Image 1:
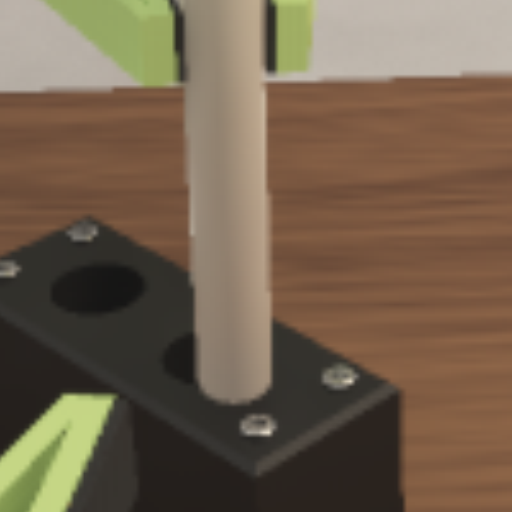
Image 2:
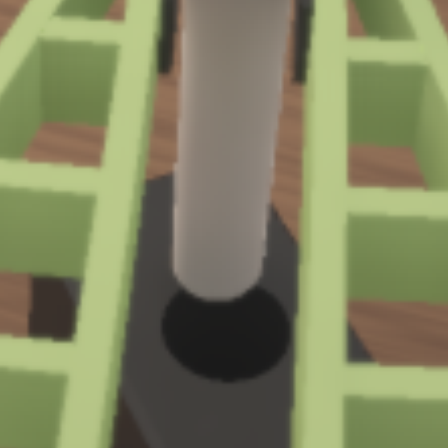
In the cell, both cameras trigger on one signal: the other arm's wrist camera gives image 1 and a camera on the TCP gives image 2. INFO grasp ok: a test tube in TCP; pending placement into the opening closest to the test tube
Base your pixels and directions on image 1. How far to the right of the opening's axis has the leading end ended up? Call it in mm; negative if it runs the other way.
+3
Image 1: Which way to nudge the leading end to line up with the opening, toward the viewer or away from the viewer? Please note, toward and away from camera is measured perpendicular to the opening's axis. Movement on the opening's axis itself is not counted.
away
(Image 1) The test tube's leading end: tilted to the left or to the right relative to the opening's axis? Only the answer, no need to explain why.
left
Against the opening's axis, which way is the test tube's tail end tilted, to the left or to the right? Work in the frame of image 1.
right
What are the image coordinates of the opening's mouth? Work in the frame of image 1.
(212, 356)
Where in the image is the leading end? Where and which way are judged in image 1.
(235, 384)
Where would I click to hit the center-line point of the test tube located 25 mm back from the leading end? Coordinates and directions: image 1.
(228, 213)
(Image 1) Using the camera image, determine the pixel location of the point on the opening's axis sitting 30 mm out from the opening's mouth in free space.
(194, 153)
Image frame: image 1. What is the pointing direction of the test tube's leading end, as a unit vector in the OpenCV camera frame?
[-0.02, 0.85, 0.53]
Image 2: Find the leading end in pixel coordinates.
(216, 268)
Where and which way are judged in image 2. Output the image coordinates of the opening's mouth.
(226, 328)
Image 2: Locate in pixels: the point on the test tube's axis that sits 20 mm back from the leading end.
(226, 138)
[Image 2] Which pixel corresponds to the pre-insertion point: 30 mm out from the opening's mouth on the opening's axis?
(257, 128)
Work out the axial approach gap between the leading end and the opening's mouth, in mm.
0
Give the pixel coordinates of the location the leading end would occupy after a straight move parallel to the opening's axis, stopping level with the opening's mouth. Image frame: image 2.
(216, 269)
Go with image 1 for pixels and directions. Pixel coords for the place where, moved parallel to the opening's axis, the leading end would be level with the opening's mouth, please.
(235, 386)
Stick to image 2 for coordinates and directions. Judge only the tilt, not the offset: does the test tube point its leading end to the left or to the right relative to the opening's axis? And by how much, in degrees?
2° right
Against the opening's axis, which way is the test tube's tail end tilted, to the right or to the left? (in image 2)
left
